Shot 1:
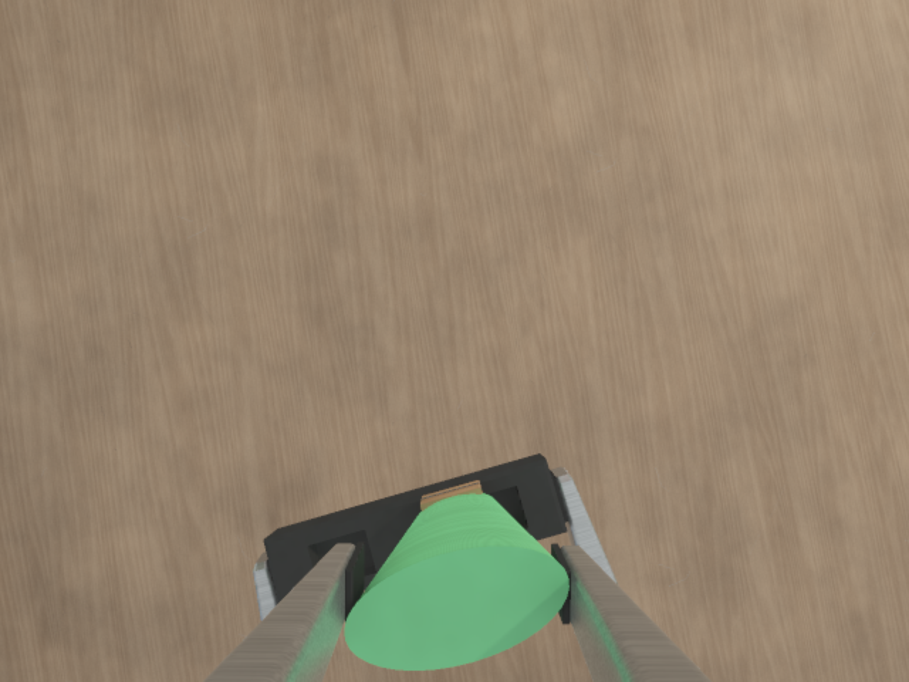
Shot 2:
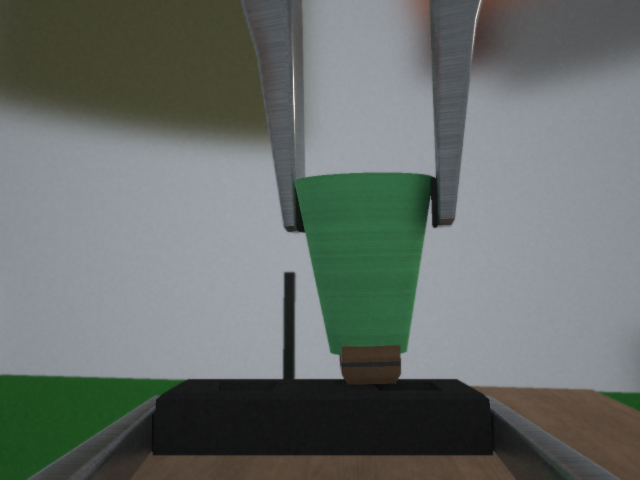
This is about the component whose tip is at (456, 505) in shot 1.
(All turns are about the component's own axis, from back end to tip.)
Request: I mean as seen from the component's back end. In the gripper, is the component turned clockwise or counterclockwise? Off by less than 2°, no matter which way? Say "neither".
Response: counterclockwise

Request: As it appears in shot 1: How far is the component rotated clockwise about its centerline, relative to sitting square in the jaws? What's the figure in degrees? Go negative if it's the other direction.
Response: -16

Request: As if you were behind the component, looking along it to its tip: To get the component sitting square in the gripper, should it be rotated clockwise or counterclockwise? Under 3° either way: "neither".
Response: clockwise
